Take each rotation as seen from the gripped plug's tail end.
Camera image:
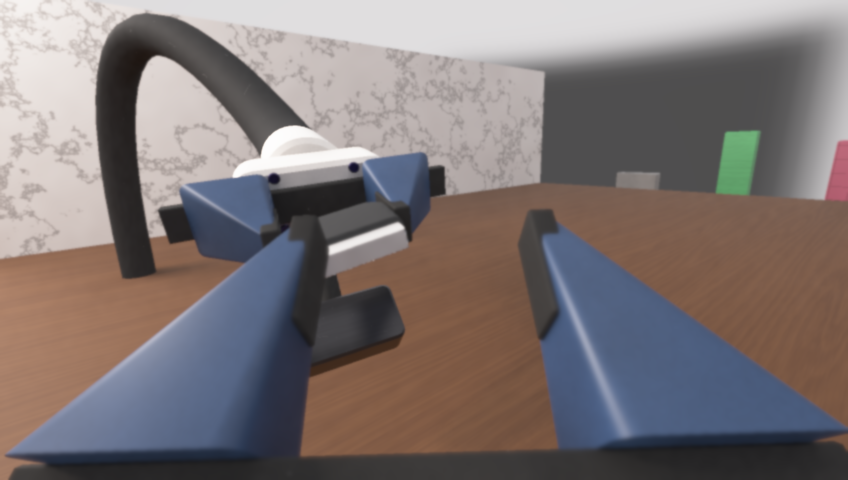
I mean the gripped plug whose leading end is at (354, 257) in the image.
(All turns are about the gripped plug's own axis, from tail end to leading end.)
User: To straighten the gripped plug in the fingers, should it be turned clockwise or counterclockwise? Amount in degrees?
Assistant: 8 degrees counterclockwise

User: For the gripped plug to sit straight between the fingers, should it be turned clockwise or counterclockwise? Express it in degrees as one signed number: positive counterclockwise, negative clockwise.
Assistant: 8
